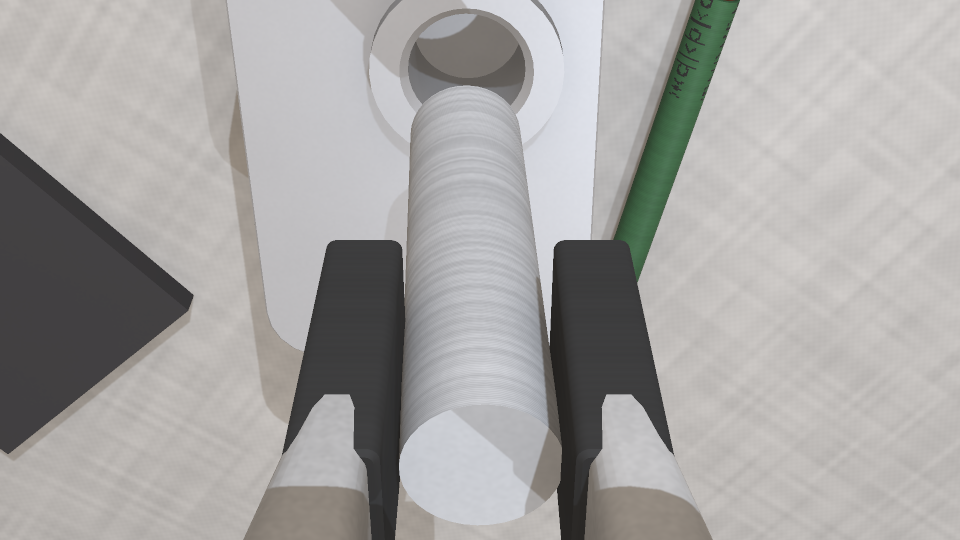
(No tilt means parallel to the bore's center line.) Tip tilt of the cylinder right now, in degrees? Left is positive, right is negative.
+2°

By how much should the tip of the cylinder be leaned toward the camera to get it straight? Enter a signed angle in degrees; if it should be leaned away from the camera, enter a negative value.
-2°

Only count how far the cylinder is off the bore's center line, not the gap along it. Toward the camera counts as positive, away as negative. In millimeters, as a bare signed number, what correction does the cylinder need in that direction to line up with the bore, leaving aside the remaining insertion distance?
1.6

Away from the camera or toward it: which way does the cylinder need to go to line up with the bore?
toward

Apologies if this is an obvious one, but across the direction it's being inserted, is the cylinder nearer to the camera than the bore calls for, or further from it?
further
